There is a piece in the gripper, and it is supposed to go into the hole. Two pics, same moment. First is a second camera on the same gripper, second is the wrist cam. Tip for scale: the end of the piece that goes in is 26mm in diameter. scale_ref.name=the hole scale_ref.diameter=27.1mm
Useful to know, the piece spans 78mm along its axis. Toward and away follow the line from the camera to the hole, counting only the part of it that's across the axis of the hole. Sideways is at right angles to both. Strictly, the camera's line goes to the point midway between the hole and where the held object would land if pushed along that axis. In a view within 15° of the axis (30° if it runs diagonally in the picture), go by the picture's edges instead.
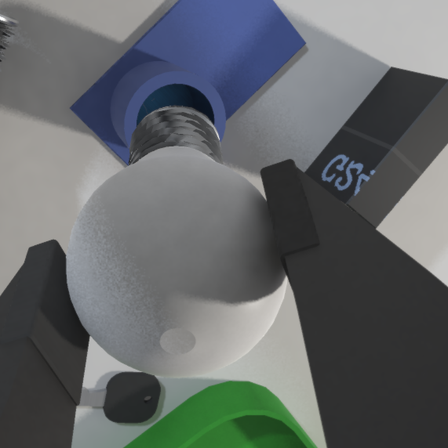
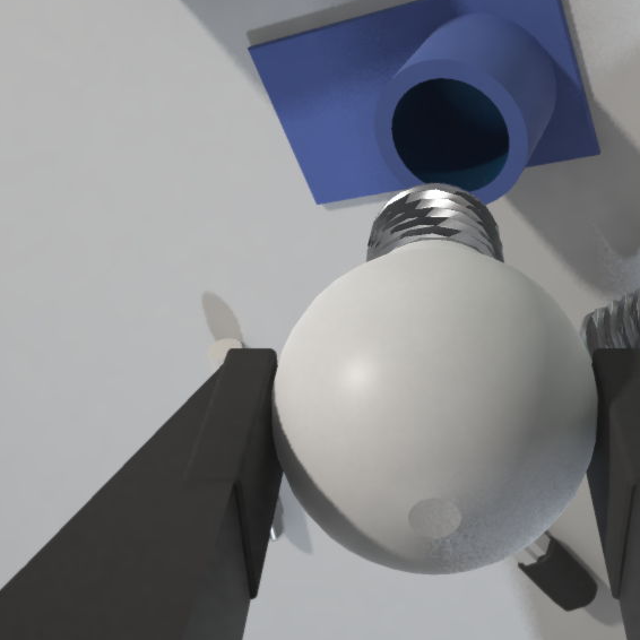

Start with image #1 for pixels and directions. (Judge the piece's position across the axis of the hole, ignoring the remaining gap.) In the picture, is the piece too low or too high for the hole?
It's too high in the picture.

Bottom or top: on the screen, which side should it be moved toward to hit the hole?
bottom

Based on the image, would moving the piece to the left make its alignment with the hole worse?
Yes

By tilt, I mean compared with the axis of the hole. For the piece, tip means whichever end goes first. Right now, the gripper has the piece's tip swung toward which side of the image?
Right

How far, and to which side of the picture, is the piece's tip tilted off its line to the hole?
14° to the right

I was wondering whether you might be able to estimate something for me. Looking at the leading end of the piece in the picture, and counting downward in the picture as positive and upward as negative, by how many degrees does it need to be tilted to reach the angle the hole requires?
+13°

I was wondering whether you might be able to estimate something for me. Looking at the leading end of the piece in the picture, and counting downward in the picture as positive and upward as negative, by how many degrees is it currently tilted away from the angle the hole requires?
-13°

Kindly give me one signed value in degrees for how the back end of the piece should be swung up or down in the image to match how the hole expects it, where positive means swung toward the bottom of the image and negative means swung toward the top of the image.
-13°
